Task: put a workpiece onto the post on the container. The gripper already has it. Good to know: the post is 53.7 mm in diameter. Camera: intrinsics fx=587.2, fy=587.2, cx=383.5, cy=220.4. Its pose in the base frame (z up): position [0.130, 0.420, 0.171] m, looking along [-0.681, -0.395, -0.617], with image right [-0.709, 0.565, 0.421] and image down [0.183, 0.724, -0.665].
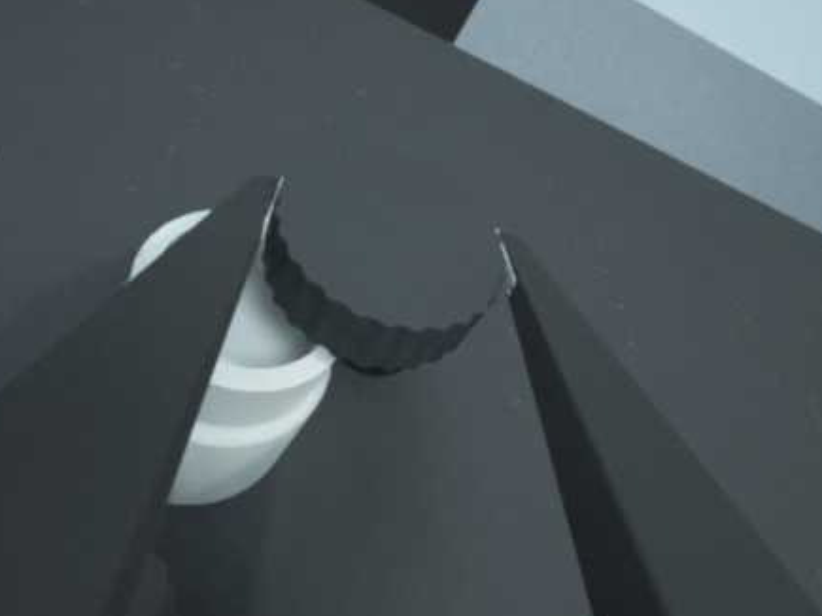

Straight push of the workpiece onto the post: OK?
No. Swing the workpiece's top 4.8 deg to the right and 5.1 deg away from the viewer, pivoting on its lower end. Shift the workpiece 24.8 mm to the left and 20.7 mm toward the viewer. Then push it straight on.
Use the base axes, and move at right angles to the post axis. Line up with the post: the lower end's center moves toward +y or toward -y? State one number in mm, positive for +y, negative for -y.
-9.0
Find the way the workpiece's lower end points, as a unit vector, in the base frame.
[-0.12, 0.02, -0.99]
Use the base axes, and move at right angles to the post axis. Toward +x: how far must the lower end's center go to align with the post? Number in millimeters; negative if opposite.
31.1
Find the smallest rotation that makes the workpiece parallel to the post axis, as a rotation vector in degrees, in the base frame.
[-1, -7, 0]
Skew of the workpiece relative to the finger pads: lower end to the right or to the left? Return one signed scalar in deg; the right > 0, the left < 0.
-4.3
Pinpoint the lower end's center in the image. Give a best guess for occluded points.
[373, 268]
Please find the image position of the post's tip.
[250, 287]
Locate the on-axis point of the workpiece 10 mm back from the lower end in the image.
[386, 245]
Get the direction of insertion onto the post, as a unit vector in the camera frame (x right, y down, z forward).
[-0.42, 0.66, 0.62]
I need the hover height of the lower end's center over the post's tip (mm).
6.5
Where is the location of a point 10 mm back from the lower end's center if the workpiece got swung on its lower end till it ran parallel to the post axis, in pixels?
[390, 244]
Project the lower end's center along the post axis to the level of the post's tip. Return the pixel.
[364, 283]
